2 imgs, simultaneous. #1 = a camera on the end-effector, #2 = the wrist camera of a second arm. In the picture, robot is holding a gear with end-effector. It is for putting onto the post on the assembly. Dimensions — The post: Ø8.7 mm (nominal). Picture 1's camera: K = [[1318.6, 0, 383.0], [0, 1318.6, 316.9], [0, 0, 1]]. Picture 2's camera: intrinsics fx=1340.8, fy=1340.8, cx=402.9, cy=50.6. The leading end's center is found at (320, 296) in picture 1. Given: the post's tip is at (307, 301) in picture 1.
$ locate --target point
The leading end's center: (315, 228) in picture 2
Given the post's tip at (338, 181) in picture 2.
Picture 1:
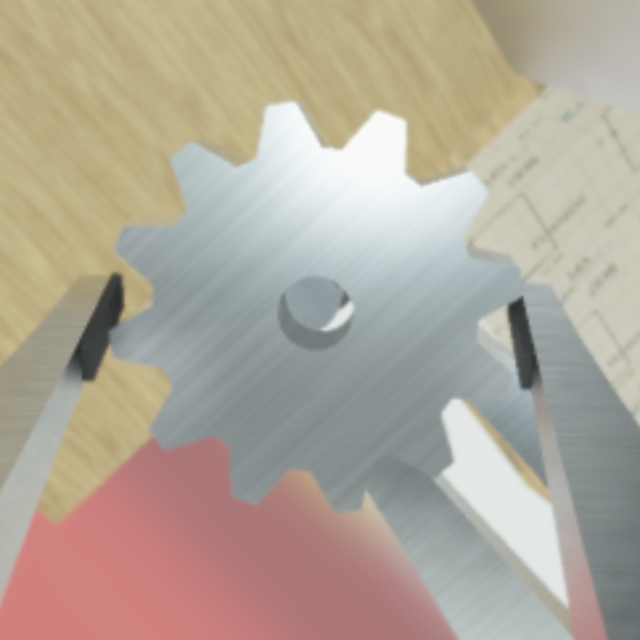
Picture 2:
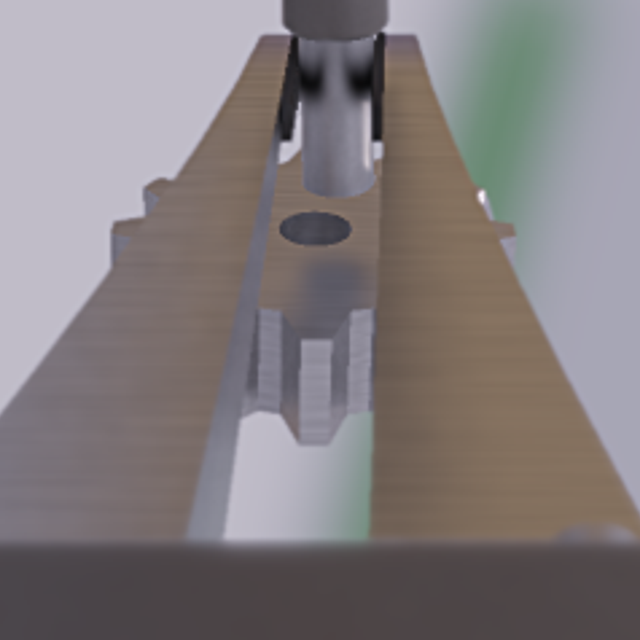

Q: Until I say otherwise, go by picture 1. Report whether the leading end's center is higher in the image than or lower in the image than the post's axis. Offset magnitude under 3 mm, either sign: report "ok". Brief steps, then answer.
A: Leading end at (320, 296), post at (307, 301)
Gap along the axis ≈ 6.3 mm
Pushed straight on, it lands at (324, 287)
Its miss has a component of 13.5 px up in the image
Scale that way ≈ 7.38 px/mm
Offset = 13.5 / 7.38 = 1.8 mm
Final answer: ok
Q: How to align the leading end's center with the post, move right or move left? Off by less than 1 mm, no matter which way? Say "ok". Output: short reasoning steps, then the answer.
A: Leading end at (320, 296), post at (307, 301)
Gap along the axis ≈ 6.3 mm
Pushed straight on, it lands at (324, 287)
Its miss has a component of 17.1 px right
Scale that way ≈ 7.5 px/mm
Offset = 17.1 / 7.5 = 2.3 mm
Final answer: left
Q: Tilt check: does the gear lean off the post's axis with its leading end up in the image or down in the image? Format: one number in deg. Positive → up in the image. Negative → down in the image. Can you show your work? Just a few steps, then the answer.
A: Leading end at (320, 296)
10 mm back along its center line: (316, 308)
If it were straight, that would be at (314, 311)
The difference has a component of 2.7 px up in the image
At about 8.11 px/mm, that's 2.7 / 8.11 = 0.3 mm
Its tail end leans asin(0.3 / 10) = 2° that way, so its leading end points down in the image
Final answer: -2
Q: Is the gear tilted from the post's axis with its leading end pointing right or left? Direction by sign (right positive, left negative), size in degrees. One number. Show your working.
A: Leading end at (320, 296)
10 mm back along its center line: (316, 308)
If it were straight, that would be at (314, 311)
The difference has a component of 2.3 px right
At about 8.26 px/mm, that's 2.3 / 8.26 = 0.3 mm
Its tail end leans asin(0.3 / 10) = 2° that way, so its leading end points left
Final answer: -2
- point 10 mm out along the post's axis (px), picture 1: (300, 315)
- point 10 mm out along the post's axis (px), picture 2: (339, 254)
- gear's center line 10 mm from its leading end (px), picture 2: (313, 299)
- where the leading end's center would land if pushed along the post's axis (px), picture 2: (314, 182)
